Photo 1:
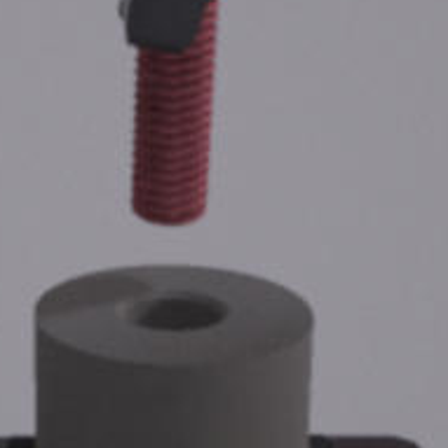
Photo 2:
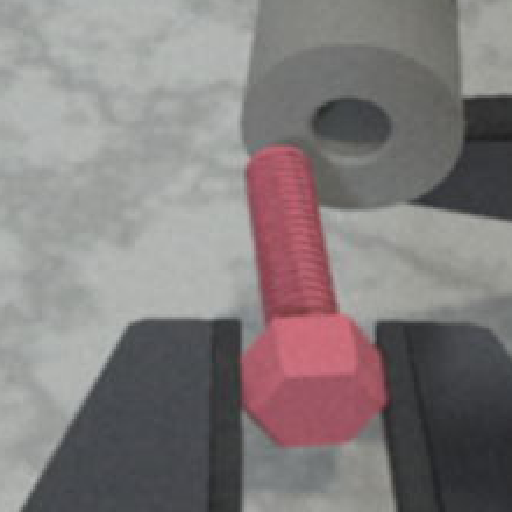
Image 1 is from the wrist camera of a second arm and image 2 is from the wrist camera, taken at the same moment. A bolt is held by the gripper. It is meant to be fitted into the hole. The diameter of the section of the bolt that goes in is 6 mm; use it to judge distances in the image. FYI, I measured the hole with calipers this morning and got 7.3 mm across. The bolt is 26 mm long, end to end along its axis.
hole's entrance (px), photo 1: (172, 309)
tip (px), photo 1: (168, 209)
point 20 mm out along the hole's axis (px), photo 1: (177, 38)
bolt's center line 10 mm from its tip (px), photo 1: (174, 89)
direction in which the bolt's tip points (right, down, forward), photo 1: [-0.01, 0.90, 0.44]
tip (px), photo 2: (276, 169)
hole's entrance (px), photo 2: (350, 131)
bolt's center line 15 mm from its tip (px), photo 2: (298, 299)
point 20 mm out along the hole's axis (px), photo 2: (341, 300)
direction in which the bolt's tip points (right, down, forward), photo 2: [-0.07, -0.60, 0.79]
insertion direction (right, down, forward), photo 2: [0.12, -0.61, 0.78]
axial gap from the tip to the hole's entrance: 5.8 mm
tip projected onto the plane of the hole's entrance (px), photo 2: (281, 125)
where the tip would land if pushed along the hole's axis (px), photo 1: (167, 280)
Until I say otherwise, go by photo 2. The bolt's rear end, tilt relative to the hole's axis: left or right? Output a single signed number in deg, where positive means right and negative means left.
11
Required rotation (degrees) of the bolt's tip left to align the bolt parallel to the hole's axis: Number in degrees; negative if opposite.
-11
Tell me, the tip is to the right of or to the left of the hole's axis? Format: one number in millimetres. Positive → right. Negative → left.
-6.3
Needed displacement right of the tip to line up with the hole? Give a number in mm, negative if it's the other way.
6.3
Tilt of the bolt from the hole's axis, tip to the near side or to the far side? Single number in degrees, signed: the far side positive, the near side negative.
1
